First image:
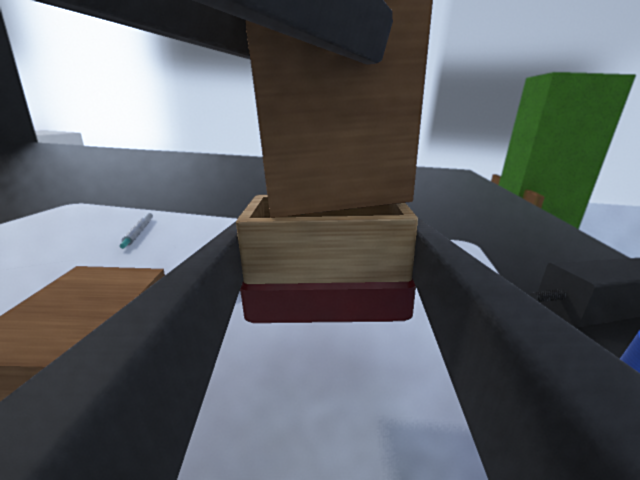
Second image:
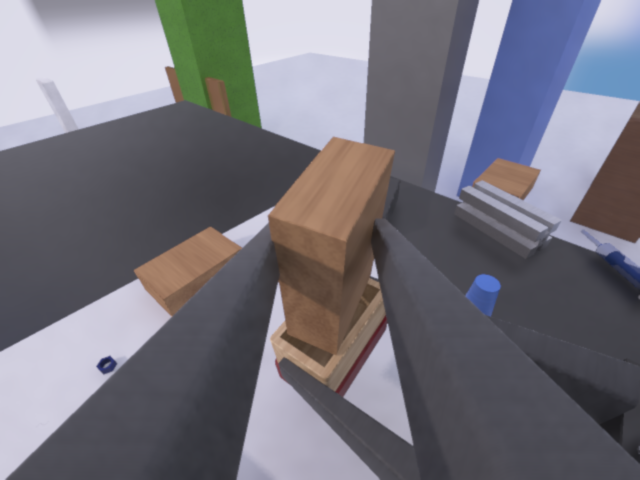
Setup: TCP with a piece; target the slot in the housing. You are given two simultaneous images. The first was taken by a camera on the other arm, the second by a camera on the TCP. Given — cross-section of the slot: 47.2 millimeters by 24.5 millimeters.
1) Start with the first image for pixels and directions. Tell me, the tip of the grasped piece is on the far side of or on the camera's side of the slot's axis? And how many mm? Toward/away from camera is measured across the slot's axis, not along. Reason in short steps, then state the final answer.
The first image: tip at x=335, y=197, slot at x=326, y=205
The second image: tip at x=332, y=302, slot at x=332, y=312
Let g be the gap along the axis, d the offset away from the first image's camera, and s the offset to the right in the first image
s ≈ 3.3 mm
In the first image it looks 2.5 mm out along the axis: 0.96 g + 0.28 d = 2.5
In the second image it looks 0.2 mm across the axis (right is positive): -0.78 d + 0.62 s = 0.2
Solving: g = 1.9 mm, d = 2.4 mm
So: far side, 2.4 mm
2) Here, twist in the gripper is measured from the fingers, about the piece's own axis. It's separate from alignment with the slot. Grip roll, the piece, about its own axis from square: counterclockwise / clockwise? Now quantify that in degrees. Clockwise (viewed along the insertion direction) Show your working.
Across its tip, its midline runs from x=268, y=205 to x=398, y=190
Square in the fingers, that would run from x=276, y=214 to x=384, y=183
So it's rolled about 23° clockwise
So: clockwise, 23°
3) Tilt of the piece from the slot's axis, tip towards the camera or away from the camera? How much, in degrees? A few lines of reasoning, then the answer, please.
If it were straight, the piece would be seen about 75° from end-on
It's seen about 70° from end-on
Its back end leans 75 - 70 = 5° towards the camera, so its tip points away from the camera
So: away, 5°
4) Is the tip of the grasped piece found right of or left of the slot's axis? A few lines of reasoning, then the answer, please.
Tip at x=335, y=197, slot at x=326, y=205
Gap along the axis ≈ 1.9 mm
Pushed straight in, it lands at x=335, y=203
Its miss has a component of 9.6 px right
Scale that way ≈ 2.92 px/mm
Offset = 9.6 / 2.92 = 3.3 mm
So: right
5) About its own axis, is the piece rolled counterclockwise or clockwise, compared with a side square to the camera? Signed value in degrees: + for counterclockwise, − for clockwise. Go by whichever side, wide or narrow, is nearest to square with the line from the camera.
13
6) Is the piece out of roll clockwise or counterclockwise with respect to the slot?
counterclockwise
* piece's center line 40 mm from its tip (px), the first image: x=332, y=64
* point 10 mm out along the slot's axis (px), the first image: x=325, y=175
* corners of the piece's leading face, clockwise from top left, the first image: x=267, y=193, x=386, y=181, x=413, y=202, x=270, y=218
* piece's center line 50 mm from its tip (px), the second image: x=336, y=227
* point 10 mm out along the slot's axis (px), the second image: x=331, y=299
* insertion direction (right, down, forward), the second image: [0.07, 0.72, 0.69]
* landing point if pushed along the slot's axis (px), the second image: x=332, y=304
